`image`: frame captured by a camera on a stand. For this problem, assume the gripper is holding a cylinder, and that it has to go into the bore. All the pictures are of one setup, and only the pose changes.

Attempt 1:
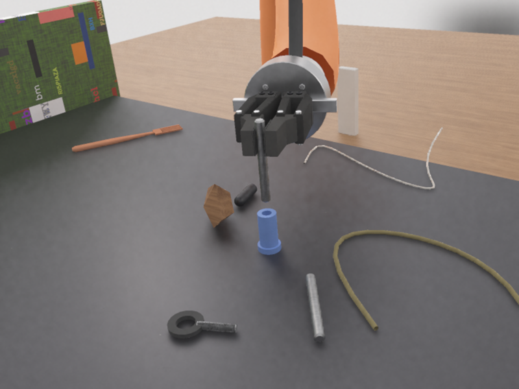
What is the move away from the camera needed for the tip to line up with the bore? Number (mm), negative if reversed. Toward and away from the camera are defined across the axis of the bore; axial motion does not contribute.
-1.4

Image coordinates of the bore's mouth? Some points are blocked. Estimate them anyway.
(266, 212)

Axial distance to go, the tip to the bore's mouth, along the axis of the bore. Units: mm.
10.5 mm

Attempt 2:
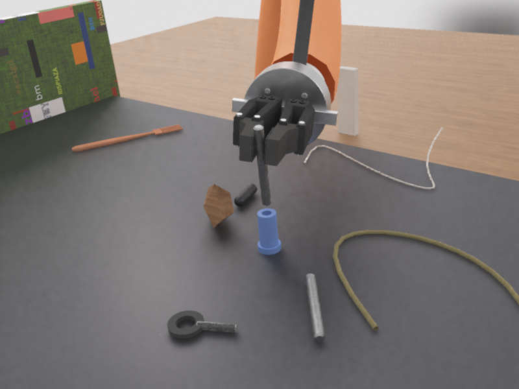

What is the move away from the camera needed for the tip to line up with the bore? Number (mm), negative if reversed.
1.2

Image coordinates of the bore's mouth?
(266, 212)

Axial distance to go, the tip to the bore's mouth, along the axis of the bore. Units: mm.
8.9 mm

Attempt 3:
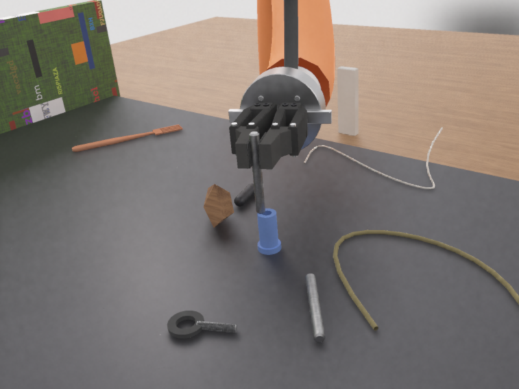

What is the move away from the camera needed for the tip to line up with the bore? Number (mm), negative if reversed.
-1.7

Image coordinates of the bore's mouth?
(266, 212)

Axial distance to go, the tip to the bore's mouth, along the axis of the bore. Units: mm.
0.2 mm

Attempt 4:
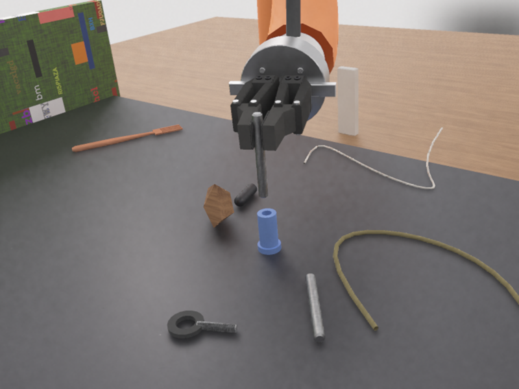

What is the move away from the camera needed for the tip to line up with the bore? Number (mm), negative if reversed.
4.4

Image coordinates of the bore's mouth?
(266, 212)

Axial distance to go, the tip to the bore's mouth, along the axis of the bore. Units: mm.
17.7 mm

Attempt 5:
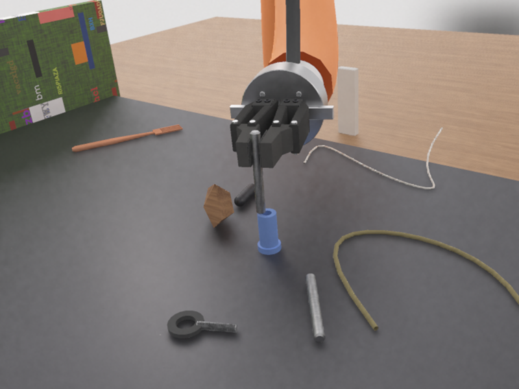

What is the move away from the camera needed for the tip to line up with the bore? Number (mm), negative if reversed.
1.8

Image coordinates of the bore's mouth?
(266, 212)

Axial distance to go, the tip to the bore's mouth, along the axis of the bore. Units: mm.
1.6 mm

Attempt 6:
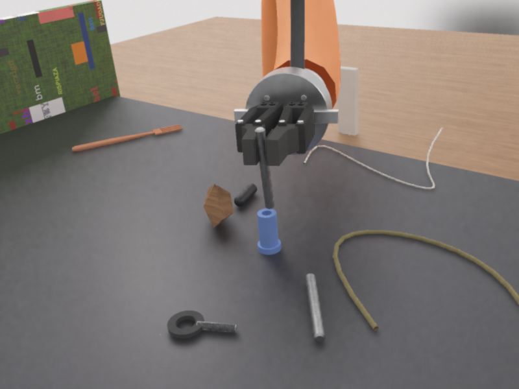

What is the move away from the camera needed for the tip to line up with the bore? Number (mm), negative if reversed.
1.6

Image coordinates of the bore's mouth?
(266, 212)

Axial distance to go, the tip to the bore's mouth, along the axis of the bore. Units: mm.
5.7 mm

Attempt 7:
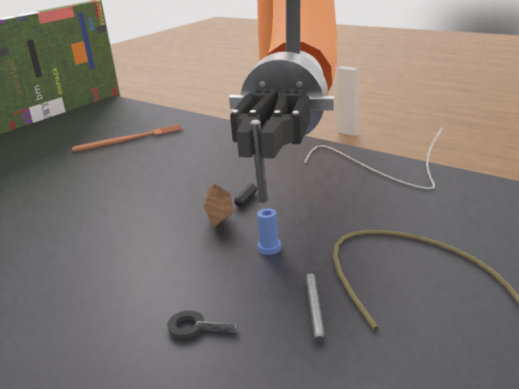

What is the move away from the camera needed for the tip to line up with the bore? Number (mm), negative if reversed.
0.2

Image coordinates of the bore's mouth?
(266, 212)

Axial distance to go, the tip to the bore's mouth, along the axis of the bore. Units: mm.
11.0 mm

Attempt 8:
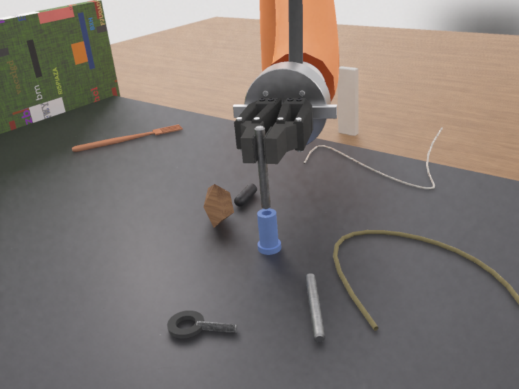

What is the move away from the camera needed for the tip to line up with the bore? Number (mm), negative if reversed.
0.0

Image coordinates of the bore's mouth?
(266, 212)

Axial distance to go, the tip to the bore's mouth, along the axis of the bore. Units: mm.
5.0 mm
